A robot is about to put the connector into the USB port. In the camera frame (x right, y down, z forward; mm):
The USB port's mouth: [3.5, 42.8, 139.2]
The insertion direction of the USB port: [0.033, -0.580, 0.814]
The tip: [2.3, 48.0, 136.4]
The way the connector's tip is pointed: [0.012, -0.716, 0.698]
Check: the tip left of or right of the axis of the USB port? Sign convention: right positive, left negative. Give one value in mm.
-1.0

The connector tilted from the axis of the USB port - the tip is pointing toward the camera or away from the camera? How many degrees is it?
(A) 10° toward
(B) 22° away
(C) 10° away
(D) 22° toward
A

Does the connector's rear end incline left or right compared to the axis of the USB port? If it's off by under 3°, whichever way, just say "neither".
neither

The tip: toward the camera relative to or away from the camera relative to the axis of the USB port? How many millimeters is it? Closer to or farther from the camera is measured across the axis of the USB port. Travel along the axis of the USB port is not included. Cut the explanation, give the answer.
Away, 2.6 mm
